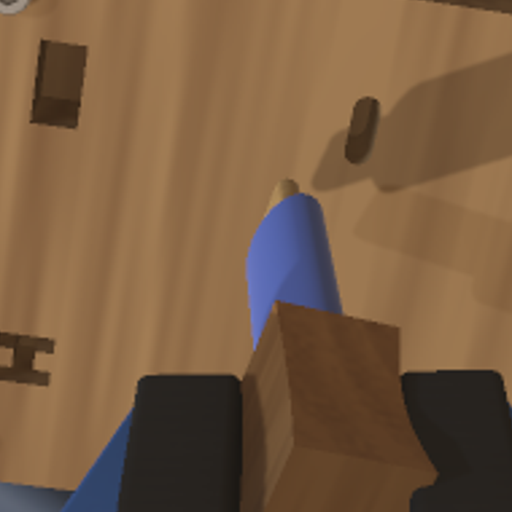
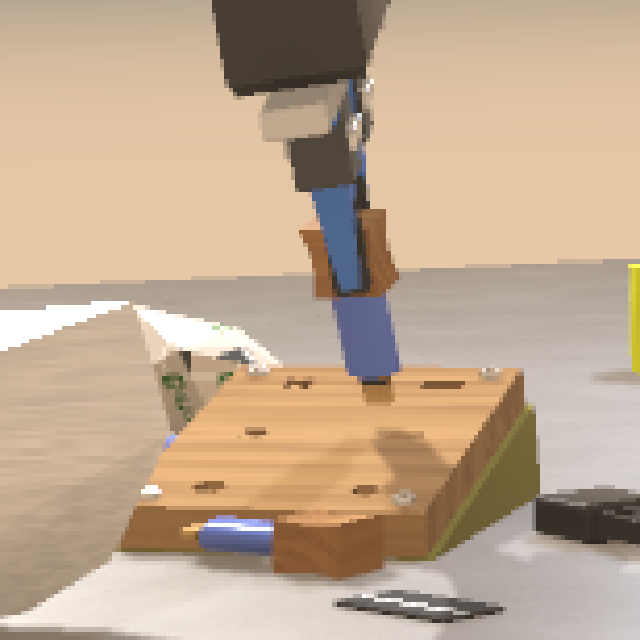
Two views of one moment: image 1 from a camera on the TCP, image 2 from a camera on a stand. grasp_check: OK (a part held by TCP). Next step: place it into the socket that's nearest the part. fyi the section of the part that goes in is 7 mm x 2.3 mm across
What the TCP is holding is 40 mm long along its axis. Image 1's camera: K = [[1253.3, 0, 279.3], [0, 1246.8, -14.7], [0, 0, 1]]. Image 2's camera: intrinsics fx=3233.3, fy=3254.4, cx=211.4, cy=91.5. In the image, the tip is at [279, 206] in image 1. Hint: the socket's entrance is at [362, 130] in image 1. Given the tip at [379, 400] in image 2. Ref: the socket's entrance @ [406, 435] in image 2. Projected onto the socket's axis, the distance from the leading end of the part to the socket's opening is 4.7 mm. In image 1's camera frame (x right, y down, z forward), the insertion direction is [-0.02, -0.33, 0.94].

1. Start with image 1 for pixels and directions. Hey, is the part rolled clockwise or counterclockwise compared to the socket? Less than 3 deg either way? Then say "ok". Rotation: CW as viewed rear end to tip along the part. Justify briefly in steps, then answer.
Across its tip, its midline runs from [268, 204] to [290, 209]
Matched to the socket, that would run from [267, 205] to [290, 207]
So it's rolled about 9° clockwise
So: Clockwise
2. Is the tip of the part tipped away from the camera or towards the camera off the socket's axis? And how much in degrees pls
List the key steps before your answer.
Tip at [279, 206]
30 mm back along its center line: [312, 433]
If it were straight, that would be at [287, 404]
The difference has a component of 32.6 px away from the camera
At about 10.89 px/mm, that's 32.6 / 10.89 = 3.0 mm
Its rear end leans asin(3.0 / 30) = 6° that way, so its tip points towards the camera
So: Towards, 6 deg
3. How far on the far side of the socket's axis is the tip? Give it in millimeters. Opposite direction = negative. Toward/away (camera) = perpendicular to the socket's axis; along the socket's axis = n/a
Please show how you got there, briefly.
Image 1: tip at [279, 206], socket at [362, 130]
Image 2: tip at [379, 400], socket at [406, 435]
Let g be the gap along the axis, d the offset away from image 1's camera, and s the offset to the right in image 1
s ≈ -9.0 mm
In image 1 it looks 5.8 mm out along the axis: 0.45 g + 0.89 d + 0.07 s = 5.8
In image 2 it looks 7.5 mm out along the axis: 0.94 g - 0.34 s = 7.5
Solving: g = 4.7 mm, d = 4.8 mm
So: 4.8
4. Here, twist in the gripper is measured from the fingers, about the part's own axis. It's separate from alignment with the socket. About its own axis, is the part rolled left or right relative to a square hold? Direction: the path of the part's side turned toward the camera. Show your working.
Across its tip, its midline runs from [268, 204] to [290, 209]
Square in the fingers, that would run from [267, 207] to [290, 205]
So it's rolled about 21° right
So: Right
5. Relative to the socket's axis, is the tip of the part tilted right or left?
Left
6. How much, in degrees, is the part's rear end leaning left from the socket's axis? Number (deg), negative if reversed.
-3
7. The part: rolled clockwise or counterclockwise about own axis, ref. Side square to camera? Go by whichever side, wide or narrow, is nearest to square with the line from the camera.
Clockwise
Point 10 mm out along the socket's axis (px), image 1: [371, 178]
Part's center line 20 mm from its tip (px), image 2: [361, 311]
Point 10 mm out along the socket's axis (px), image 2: [401, 388]
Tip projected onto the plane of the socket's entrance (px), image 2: [381, 422]
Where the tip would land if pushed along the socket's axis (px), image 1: [278, 183]
